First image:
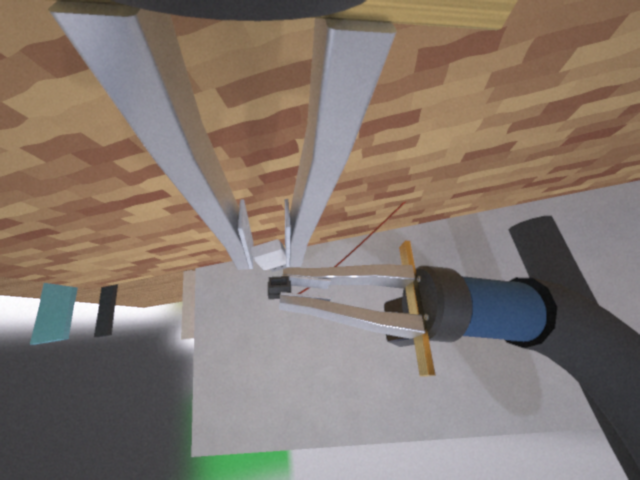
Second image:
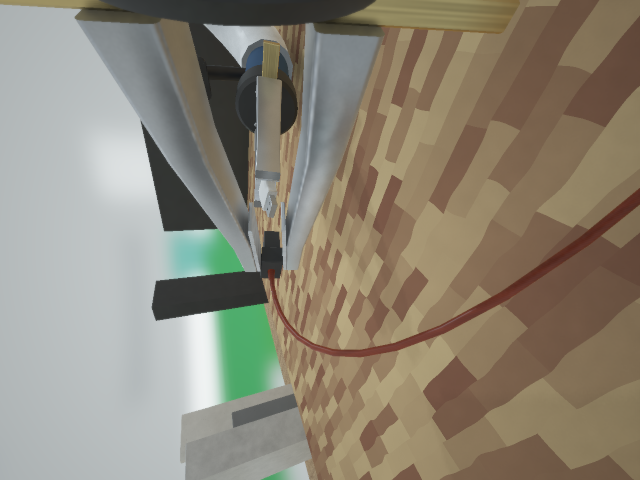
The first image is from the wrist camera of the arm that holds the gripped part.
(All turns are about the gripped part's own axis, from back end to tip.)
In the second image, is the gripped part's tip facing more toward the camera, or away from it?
Toward
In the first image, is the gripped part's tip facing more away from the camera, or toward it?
Away
